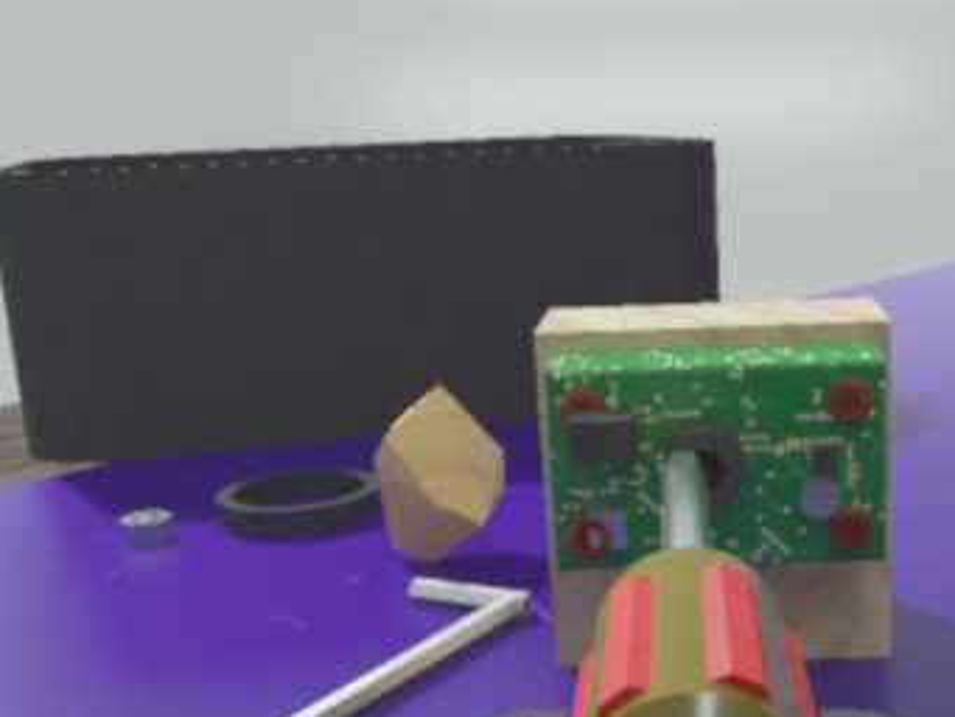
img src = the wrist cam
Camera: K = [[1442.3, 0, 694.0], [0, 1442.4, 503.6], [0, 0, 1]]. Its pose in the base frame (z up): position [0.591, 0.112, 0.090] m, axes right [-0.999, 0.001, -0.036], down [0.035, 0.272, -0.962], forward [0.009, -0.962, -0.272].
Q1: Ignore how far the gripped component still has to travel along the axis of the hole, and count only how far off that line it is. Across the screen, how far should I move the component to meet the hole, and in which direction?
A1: 2.9 mm to the right
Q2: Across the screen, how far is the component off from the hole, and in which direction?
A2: 2.9 mm to the left
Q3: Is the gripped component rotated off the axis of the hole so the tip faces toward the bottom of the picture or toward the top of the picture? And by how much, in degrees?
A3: down, 1°
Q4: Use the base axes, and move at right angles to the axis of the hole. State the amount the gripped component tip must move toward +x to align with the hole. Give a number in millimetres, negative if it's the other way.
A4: -2.8
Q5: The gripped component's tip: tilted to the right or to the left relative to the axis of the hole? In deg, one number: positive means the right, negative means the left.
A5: -1
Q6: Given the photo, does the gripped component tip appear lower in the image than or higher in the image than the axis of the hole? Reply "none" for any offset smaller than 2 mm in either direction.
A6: none
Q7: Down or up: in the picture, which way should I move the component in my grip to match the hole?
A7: down
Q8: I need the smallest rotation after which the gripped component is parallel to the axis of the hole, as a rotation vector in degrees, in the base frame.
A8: [-1, 0, -1]
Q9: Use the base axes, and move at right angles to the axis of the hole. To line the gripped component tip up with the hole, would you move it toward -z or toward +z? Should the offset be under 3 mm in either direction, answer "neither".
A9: neither
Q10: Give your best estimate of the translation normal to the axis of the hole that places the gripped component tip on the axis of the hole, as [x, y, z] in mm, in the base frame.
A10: [-2.8, 0.0, -1.1]
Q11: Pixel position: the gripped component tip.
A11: (684, 470)
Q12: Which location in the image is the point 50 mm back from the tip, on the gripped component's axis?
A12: (688, 585)
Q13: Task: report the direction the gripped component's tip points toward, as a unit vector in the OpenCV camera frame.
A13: [-0.02, -0.26, 0.96]
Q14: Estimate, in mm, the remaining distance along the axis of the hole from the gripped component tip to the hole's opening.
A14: Unclear from nearly end-on: about 0 to 12 mm. A look from the side would help.
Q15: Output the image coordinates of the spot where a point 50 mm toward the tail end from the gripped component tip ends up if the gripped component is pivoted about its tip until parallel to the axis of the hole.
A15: (680, 589)
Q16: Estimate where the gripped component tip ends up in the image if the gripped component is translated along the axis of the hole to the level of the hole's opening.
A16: (684, 464)
